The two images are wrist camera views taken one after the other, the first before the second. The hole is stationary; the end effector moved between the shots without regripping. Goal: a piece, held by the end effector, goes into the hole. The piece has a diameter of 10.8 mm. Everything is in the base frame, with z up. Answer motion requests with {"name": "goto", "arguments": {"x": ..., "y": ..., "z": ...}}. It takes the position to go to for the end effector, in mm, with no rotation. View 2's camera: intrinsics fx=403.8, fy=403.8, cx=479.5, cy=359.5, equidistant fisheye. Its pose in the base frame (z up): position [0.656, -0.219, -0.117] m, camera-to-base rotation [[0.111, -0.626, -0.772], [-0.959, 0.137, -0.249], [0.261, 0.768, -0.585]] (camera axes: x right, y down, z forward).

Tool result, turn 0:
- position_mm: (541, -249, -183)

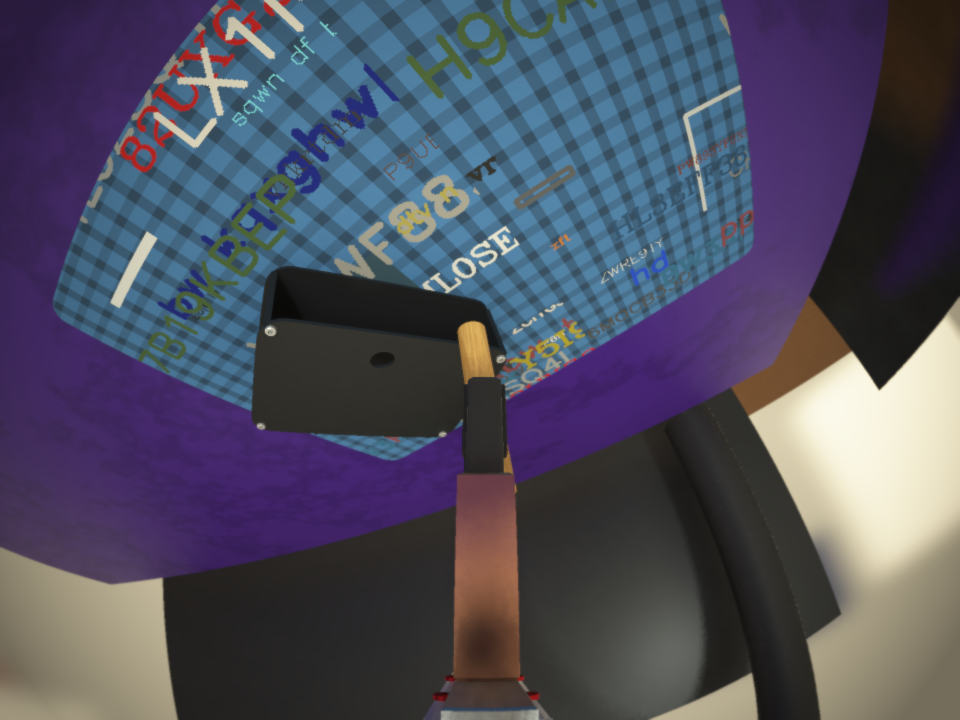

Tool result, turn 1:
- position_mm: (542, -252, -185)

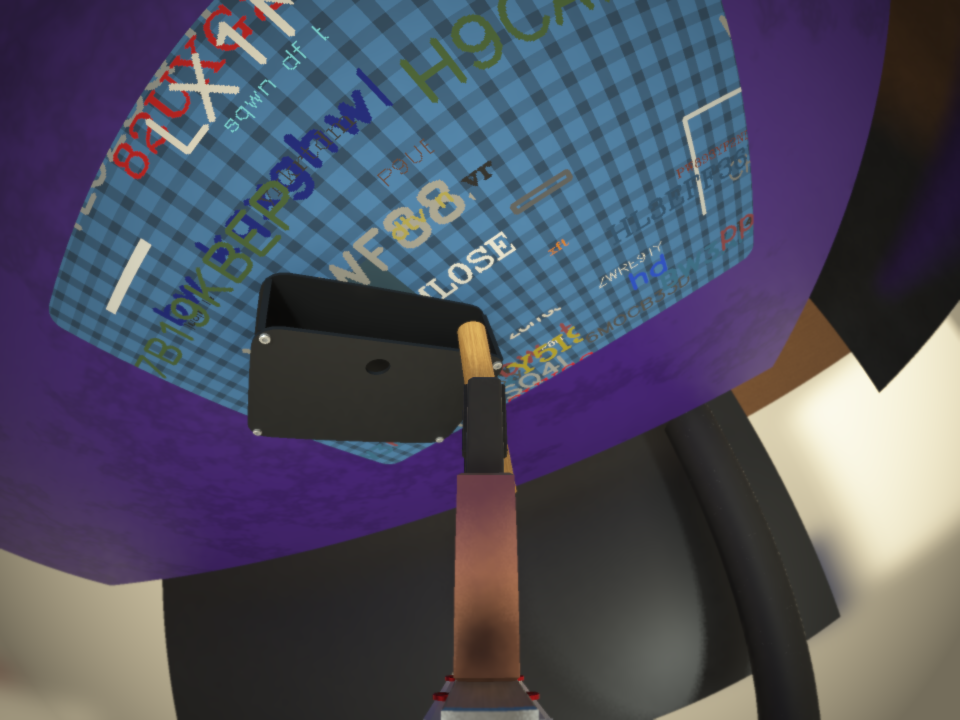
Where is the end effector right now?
(542, -252, -185)
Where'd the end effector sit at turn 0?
(541, -249, -183)
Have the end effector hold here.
{"name": "goto", "arguments": {"x": 542, "y": -252, "z": -185}}
